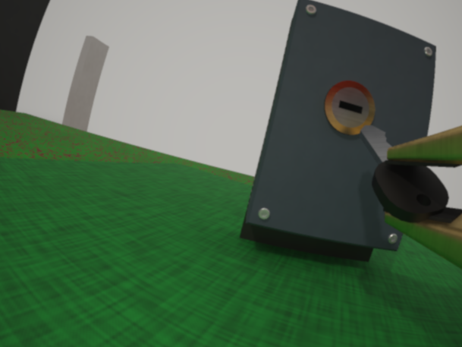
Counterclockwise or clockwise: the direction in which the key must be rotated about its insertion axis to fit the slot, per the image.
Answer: clockwise
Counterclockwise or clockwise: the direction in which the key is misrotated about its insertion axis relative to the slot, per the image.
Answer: counterclockwise
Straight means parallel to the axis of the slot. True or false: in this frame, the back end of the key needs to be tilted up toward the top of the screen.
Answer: True
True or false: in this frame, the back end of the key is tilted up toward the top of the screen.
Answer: False
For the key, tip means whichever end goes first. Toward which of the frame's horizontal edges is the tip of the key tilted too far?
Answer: Toward the top edge
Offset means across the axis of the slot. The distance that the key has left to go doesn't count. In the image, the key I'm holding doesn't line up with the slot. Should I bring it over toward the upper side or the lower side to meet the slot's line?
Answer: upper
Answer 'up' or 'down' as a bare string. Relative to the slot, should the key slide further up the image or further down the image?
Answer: up
